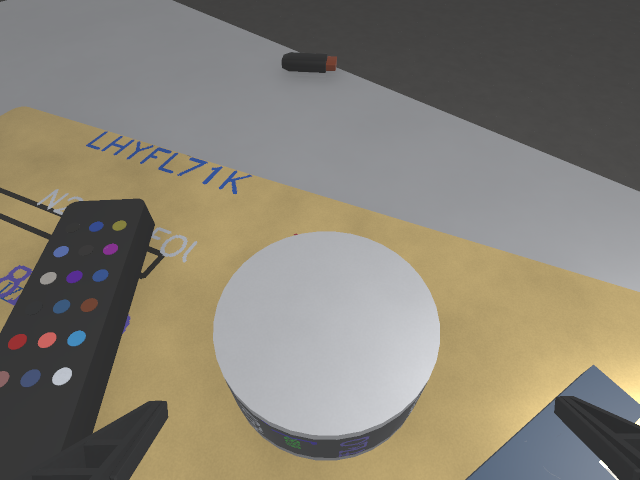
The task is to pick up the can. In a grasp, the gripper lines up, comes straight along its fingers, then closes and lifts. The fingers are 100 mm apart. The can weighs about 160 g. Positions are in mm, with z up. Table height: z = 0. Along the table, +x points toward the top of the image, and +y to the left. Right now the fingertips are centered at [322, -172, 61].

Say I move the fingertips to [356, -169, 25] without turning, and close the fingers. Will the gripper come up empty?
No.
